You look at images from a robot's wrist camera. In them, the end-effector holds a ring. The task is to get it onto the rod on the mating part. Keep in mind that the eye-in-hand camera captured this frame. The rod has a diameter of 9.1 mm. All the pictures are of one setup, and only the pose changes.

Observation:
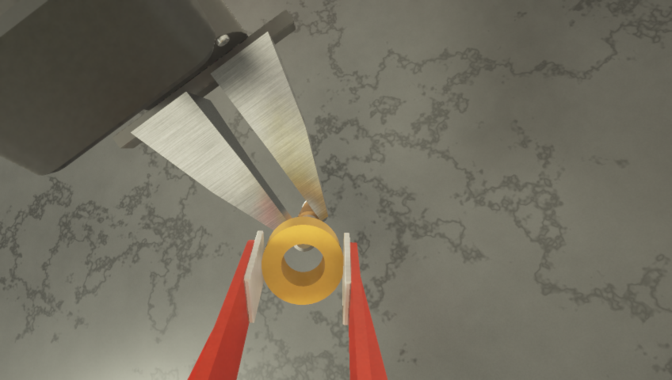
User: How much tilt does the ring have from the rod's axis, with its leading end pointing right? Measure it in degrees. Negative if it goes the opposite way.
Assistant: -3.8
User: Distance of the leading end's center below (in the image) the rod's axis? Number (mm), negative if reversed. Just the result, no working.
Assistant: 4.2
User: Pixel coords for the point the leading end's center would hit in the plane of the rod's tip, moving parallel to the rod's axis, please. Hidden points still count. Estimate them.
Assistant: (303, 251)
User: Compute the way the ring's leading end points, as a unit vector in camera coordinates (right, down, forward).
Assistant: [-0.07, -0.12, 0.99]

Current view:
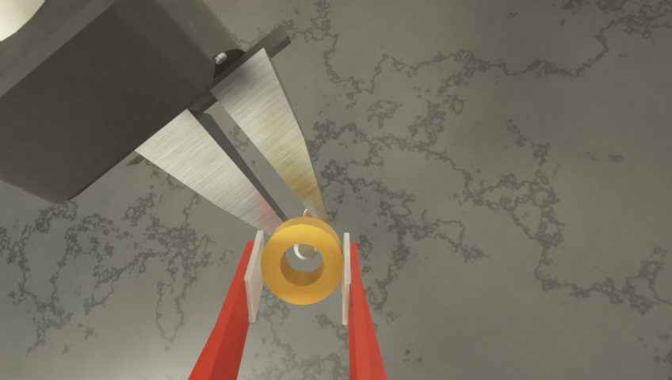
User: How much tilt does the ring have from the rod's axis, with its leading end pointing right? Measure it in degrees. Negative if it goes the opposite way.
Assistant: 0.0
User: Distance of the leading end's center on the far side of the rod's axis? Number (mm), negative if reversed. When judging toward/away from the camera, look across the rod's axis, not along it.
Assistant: 0.0
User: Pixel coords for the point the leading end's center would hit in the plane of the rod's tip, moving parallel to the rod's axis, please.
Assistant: (306, 248)
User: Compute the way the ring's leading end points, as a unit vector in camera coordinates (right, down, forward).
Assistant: [-0.01, -0.11, 0.99]

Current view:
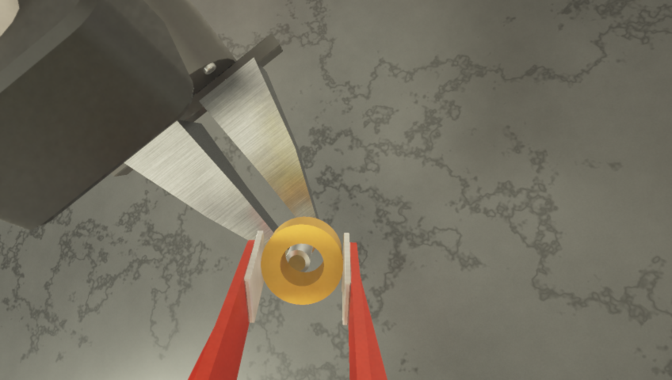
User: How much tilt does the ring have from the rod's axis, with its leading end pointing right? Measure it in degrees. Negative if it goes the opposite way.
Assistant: 0.0
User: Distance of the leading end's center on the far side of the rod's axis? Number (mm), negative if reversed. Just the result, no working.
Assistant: -5.1
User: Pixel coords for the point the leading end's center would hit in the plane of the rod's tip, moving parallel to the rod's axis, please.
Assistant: (305, 251)
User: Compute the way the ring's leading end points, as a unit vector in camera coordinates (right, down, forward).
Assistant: [-0.01, -0.11, 0.99]

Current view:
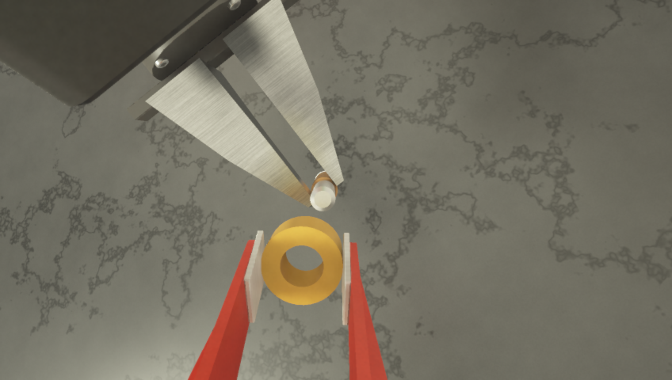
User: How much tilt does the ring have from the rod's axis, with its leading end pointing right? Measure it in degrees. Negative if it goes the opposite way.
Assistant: 0.9
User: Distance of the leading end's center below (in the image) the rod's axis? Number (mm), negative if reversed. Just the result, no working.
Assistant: 18.3
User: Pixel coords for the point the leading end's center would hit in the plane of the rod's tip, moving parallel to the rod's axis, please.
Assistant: (306, 249)
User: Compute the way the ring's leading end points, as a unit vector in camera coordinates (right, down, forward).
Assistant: [0.01, -0.17, 0.99]

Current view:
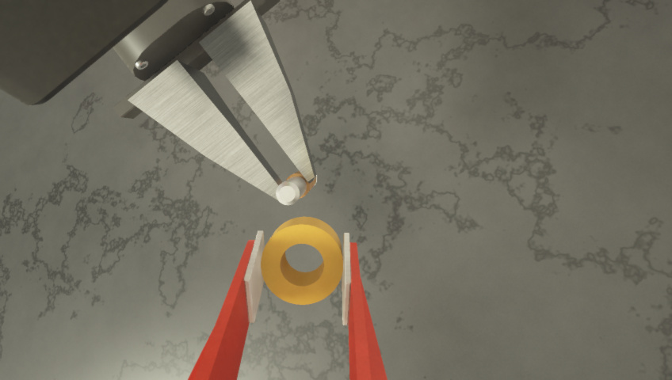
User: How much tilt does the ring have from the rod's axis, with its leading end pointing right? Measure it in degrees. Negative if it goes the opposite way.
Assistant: -2.4
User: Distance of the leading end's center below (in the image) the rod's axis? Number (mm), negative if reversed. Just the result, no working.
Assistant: 19.5
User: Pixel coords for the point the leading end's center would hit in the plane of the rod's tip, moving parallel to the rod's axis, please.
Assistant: (308, 244)
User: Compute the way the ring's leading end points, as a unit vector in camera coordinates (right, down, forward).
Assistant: [-0.01, -0.11, 0.99]

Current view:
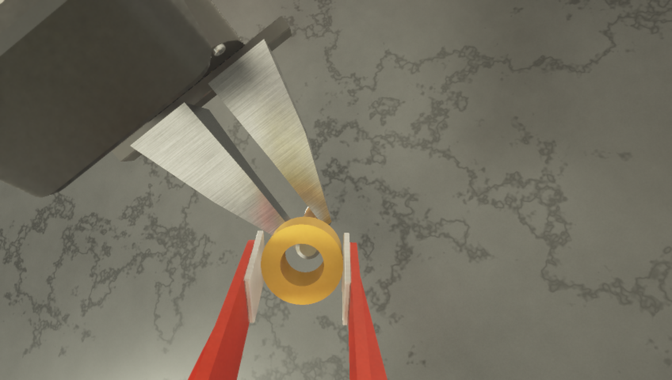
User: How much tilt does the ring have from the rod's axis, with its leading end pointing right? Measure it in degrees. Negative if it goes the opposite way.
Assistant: 0.0
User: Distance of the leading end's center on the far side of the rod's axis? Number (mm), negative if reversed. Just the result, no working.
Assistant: 2.0
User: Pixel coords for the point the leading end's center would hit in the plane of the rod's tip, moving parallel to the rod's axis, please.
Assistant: (305, 252)
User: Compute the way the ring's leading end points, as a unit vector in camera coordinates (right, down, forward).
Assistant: [-0.01, -0.11, 0.99]

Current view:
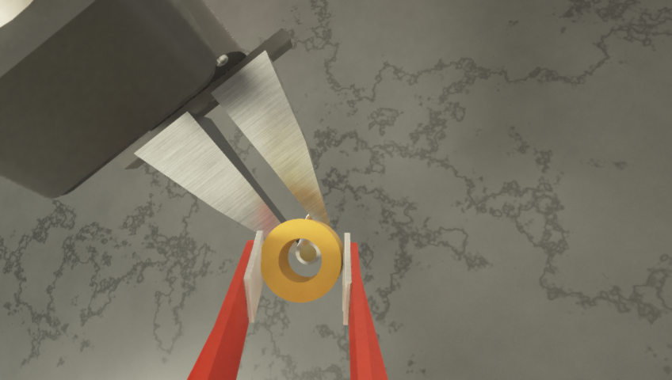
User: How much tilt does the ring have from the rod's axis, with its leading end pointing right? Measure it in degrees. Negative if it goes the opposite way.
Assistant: 6.0
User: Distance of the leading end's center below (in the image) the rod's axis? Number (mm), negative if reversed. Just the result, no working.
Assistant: 0.6
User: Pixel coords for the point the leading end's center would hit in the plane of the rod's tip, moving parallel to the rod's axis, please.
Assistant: (307, 254)
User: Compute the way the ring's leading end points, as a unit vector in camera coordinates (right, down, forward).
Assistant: [0.10, 0.09, 0.99]

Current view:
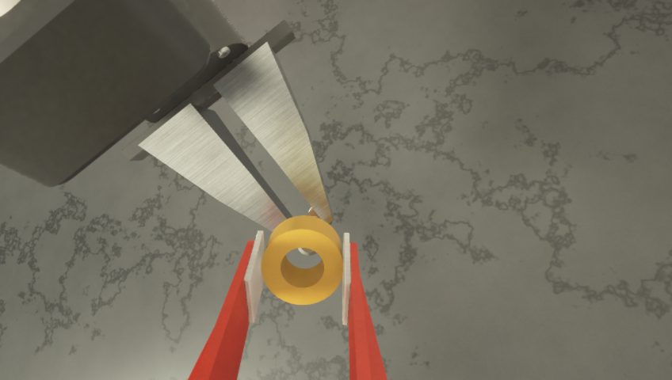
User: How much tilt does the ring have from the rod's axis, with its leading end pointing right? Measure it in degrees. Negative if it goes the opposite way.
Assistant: -2.3
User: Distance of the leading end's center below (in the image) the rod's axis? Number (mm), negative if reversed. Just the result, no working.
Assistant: 1.5
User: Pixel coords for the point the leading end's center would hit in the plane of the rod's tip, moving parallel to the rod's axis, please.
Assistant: (305, 248)
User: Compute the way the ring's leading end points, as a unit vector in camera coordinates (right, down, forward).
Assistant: [-0.03, -0.25, 0.97]
